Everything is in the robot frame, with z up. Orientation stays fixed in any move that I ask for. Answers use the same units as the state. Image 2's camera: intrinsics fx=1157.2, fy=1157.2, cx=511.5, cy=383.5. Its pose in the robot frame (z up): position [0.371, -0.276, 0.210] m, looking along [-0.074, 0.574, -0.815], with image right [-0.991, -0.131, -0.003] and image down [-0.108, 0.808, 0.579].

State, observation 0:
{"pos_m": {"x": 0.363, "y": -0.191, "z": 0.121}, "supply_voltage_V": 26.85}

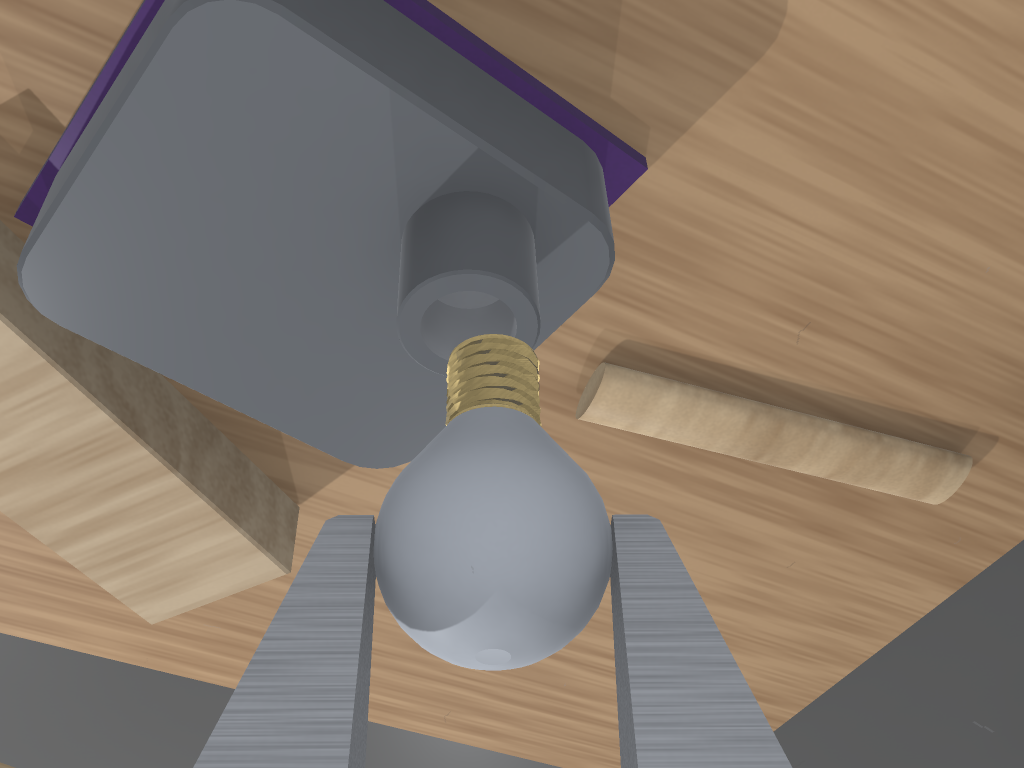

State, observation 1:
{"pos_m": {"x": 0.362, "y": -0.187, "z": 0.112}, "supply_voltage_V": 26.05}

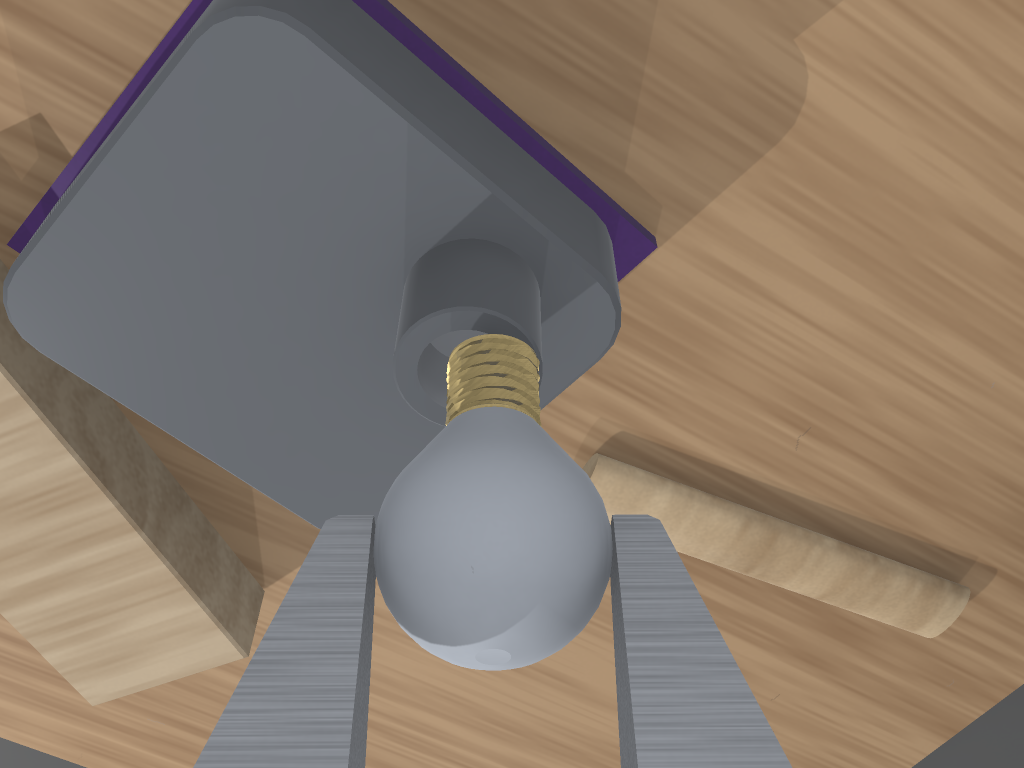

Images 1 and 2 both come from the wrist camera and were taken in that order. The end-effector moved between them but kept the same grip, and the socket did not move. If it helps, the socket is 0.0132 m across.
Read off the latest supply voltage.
26.05 V
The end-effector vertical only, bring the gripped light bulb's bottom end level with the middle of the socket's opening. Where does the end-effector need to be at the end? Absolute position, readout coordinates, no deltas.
{"x": 0.362, "y": -0.187, "z": 0.110}
